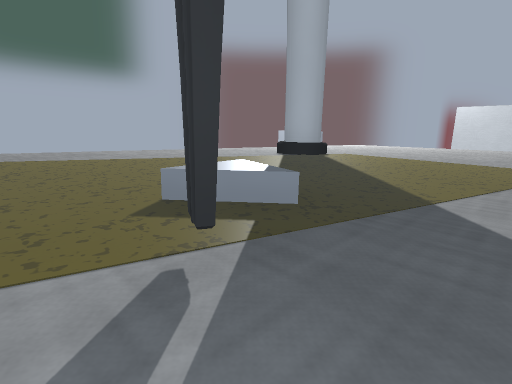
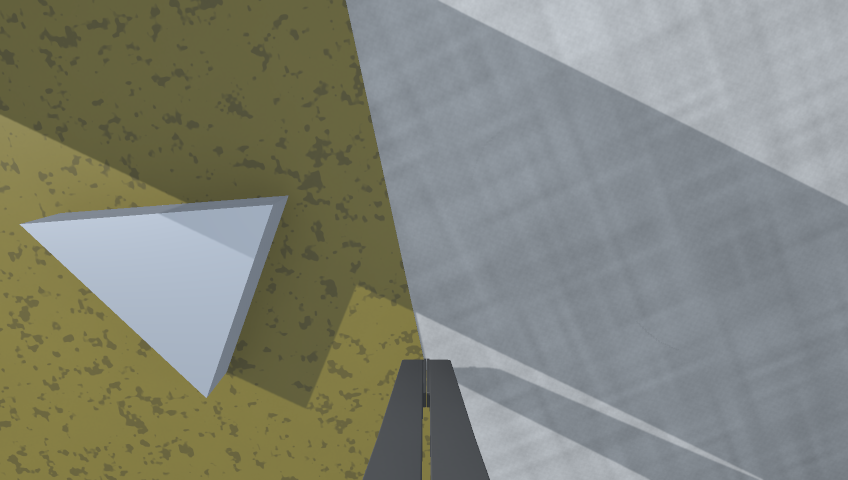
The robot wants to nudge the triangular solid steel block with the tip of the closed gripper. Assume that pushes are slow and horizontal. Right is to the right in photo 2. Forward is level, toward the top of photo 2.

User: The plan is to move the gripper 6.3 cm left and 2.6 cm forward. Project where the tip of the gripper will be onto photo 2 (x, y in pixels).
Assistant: (220, 287)

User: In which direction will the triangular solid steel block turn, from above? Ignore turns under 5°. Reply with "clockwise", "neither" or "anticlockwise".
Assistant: neither
